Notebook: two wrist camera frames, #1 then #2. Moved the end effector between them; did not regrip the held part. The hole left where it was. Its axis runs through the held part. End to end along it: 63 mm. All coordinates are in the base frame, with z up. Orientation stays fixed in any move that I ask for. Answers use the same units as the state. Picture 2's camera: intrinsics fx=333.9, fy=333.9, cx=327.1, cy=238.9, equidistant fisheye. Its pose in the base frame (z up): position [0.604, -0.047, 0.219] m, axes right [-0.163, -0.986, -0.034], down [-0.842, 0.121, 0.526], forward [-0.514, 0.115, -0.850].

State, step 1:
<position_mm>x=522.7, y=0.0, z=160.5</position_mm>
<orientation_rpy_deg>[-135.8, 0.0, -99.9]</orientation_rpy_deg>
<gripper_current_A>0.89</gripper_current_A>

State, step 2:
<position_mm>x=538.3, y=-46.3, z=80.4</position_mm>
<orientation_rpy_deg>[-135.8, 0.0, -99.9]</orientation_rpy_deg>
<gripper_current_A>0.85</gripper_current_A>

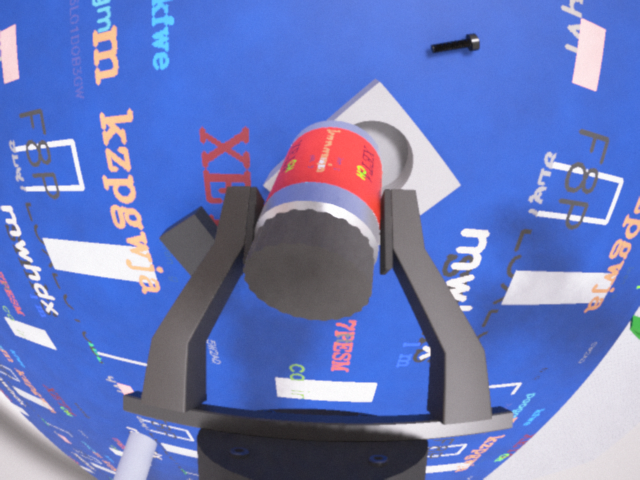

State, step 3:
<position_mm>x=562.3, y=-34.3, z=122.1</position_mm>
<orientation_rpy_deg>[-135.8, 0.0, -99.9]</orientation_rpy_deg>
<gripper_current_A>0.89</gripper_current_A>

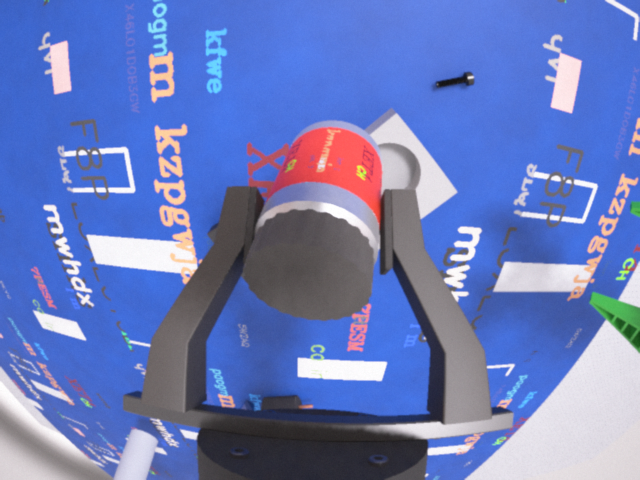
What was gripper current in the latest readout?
0.89 A
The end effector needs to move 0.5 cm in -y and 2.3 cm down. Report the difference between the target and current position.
x=0.0, y=-5.0, z=-23.0
